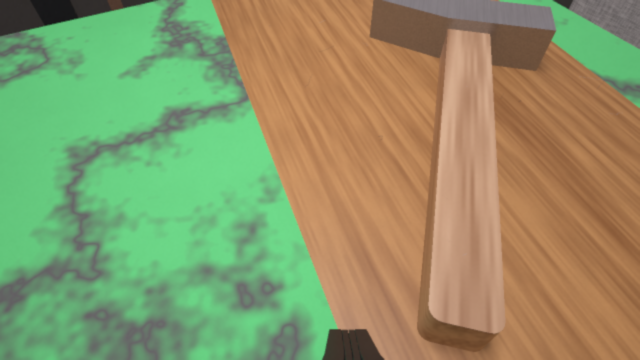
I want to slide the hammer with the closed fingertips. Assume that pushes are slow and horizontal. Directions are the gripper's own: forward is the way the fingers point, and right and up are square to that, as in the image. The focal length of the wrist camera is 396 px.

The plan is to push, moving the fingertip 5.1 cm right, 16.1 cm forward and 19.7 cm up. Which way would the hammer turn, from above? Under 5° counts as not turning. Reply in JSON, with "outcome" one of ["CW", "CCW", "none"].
{"outcome": "CW"}

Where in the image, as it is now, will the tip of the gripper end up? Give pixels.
[400, 7]

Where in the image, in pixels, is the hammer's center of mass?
[470, 39]
